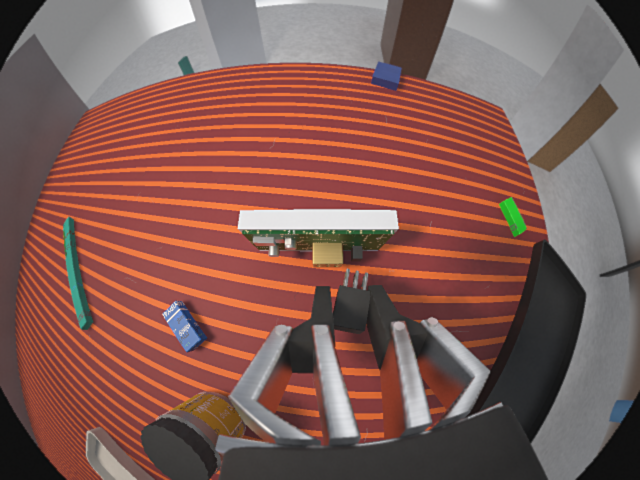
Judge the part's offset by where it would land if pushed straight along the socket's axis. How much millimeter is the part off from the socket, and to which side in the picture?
16.0 mm to the right
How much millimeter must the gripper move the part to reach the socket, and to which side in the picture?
16.0 mm to the left
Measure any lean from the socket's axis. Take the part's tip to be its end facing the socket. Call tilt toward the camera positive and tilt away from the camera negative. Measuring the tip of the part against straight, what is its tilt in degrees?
-17.1°
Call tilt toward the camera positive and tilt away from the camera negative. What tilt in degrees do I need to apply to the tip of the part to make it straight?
+17.1°
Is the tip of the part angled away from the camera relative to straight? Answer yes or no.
yes
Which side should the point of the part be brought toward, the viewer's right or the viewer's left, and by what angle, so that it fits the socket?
The viewer's left, 11.3°
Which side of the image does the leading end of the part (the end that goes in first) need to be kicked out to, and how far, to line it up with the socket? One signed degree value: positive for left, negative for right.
11.3°
